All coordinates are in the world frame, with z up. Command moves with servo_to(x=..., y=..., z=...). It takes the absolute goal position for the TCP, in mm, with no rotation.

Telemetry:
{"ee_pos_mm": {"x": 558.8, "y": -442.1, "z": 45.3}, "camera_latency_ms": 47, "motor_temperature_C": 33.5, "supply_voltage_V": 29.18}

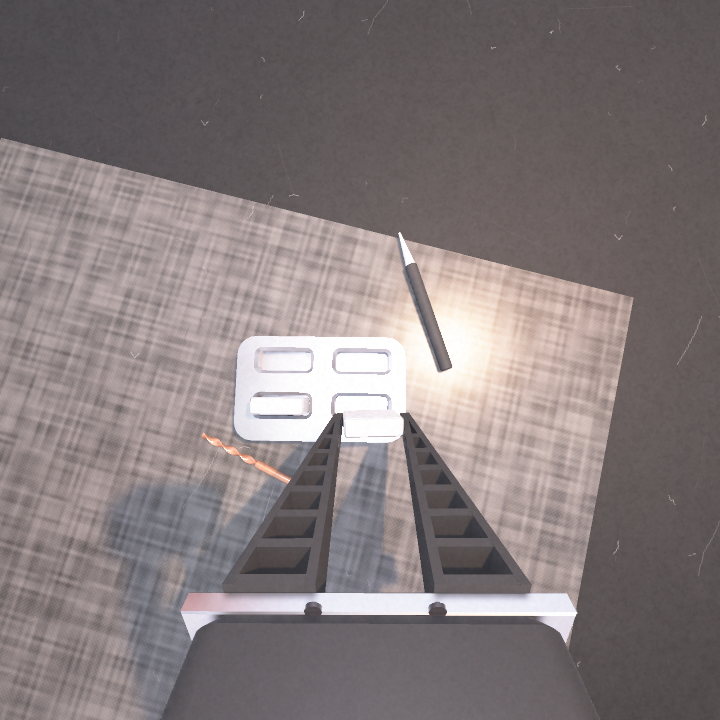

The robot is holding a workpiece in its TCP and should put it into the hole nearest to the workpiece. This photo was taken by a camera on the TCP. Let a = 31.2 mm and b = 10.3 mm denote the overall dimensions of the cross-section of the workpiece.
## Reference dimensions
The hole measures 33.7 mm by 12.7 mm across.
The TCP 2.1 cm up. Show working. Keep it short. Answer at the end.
Now at {"x": 558.8, "y": -442.1, "z": 45.3}
Move by {"x": 0.0, "y": 0.0, "z": 21.0}
x: 558.8 + 0.0 = 558.8
y: -442.1 + 0.0 = -442.1
z: 45.3 + 21.0 = 66.3
Final answer: servo_to(x=558.8, y=-442.1, z=66.3)
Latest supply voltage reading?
29.18 V
